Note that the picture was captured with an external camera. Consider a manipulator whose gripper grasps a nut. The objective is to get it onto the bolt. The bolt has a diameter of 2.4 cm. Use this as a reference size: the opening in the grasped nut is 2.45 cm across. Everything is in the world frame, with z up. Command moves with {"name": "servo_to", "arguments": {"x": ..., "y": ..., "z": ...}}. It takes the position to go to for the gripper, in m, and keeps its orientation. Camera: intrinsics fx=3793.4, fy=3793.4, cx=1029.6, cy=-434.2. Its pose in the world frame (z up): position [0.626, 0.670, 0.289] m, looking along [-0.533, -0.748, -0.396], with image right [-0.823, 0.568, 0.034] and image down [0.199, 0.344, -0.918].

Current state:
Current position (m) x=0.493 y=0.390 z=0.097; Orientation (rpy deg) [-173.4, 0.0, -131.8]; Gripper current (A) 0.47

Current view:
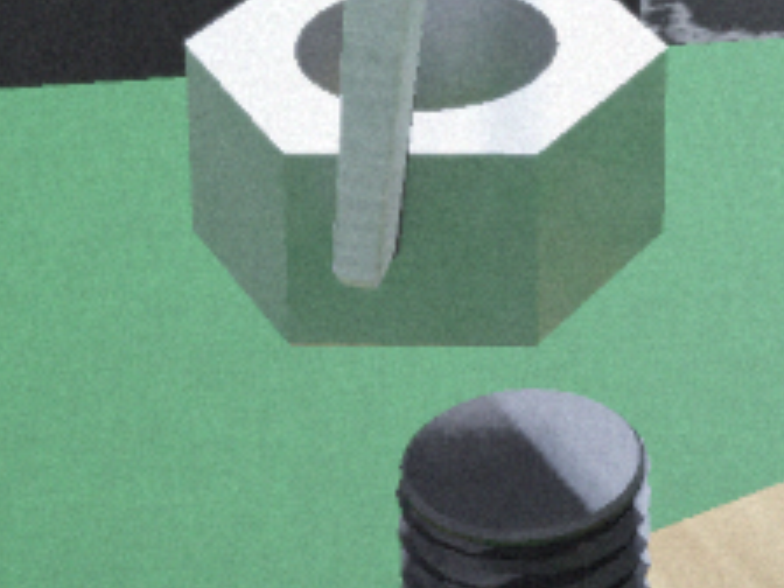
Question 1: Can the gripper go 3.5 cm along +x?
{"name": "servo_to", "arguments": {"x": 0.528, "y": 0.390, "z": 0.097}}

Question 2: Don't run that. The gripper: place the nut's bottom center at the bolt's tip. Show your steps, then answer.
Now at x=0.493 y=0.390 z=0.097
Move by x=-0.002 y=0.015 z=-0.017
x: 0.493 - 0.002 = 0.491
y: 0.390 + 0.015 = 0.405
z: 0.097 - 0.017 = 0.080
Answer: {"name": "servo_to", "arguments": {"x": 0.491, "y": 0.405, "z": 0.080}}
